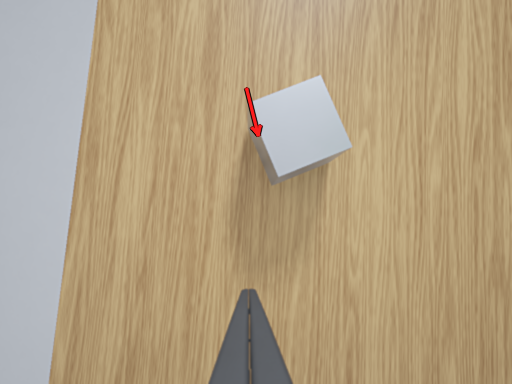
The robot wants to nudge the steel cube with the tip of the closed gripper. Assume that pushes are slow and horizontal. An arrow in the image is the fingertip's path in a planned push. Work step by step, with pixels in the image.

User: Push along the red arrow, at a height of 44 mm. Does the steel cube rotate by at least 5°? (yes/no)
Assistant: Center of mass: [293, 136]
Path: [246, 88] to [258, 134]
Looking along the push, its line passes 32 mm right of the center of mass.
Pushing on the right turns it counterclockwise.
Answer: yes
